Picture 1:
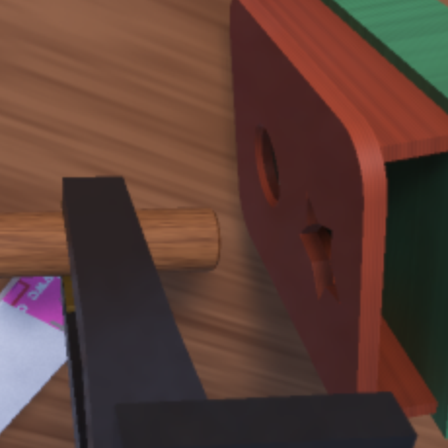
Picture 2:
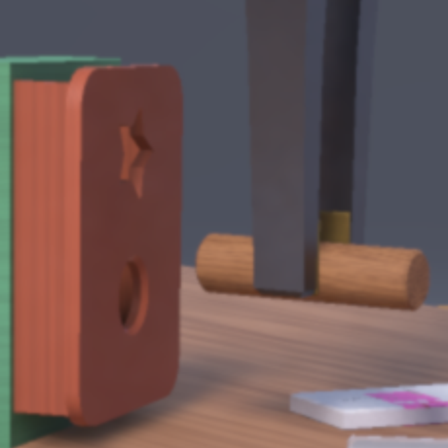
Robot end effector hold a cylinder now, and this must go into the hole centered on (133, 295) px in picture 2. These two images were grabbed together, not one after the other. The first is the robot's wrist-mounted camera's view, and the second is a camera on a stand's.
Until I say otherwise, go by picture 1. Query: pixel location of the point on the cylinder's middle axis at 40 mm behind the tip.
[42, 244]

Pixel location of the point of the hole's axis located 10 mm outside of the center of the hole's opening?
[224, 173]

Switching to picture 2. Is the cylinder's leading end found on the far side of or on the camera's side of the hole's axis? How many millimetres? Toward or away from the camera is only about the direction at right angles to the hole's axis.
far side, 11.4 mm

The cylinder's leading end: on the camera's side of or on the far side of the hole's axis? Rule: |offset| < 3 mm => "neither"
far side

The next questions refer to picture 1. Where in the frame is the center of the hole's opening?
[266, 165]

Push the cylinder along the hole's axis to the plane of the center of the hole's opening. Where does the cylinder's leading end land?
[277, 227]

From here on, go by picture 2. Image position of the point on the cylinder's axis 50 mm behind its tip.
[386, 278]

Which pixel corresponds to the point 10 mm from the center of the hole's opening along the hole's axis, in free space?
[171, 297]

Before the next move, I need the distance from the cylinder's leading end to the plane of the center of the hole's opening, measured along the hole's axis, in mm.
15.3 mm

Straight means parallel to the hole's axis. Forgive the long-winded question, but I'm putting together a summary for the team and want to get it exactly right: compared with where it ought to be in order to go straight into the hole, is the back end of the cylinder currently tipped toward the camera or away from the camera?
Toward

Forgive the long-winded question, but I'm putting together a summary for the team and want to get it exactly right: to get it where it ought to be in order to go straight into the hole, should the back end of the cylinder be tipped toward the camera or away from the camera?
Away

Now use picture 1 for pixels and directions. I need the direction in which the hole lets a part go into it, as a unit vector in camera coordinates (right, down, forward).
[0.98, -0.18, -0.02]

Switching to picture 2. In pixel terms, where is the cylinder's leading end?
[209, 263]

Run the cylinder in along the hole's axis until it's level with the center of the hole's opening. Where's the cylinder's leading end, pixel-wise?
[152, 259]

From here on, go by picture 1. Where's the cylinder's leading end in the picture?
[213, 239]
